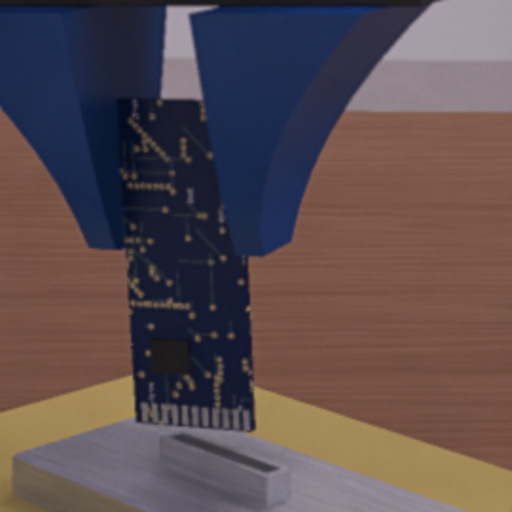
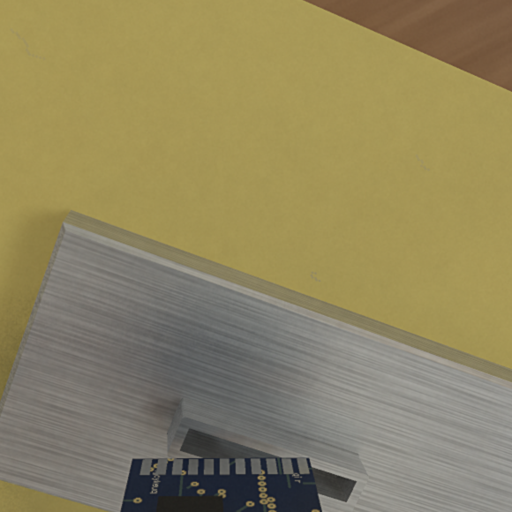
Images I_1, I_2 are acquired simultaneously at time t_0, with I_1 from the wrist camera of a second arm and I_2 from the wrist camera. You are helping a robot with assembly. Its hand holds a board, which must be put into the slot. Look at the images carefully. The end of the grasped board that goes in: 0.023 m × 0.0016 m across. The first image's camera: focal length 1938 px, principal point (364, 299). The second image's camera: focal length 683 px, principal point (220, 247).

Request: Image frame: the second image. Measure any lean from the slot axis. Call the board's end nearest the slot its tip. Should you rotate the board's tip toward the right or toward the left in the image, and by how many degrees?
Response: Toward the left, 3.8°
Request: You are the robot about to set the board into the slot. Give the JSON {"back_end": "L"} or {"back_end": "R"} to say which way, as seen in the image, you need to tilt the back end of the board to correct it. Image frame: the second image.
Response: {"back_end": "R"}
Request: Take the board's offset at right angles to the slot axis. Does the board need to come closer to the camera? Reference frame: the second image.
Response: No.
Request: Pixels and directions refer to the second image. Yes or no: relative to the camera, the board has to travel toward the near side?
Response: No
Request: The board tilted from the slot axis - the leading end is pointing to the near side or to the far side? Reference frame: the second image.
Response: far side
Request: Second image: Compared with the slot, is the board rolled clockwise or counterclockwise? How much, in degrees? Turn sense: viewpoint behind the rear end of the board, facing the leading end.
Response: counterclockwise, 21.9°
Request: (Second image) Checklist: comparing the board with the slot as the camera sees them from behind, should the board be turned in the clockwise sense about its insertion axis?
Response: Yes
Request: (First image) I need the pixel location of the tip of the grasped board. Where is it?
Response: (195, 426)
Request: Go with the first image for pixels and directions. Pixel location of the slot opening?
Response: (224, 452)
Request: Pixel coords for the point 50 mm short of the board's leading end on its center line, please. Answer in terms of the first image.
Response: (180, 151)
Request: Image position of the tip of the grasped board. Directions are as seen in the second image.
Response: (220, 462)
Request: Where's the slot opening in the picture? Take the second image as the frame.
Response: (269, 466)
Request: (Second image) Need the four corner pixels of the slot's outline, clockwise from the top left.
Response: (189, 428), (357, 481), (346, 502), (179, 450)
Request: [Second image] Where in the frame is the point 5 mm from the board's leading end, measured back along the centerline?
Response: (221, 484)
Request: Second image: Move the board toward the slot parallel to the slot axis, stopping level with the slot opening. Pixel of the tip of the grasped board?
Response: (219, 450)
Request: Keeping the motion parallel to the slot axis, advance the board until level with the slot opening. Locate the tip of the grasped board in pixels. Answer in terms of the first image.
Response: (195, 442)
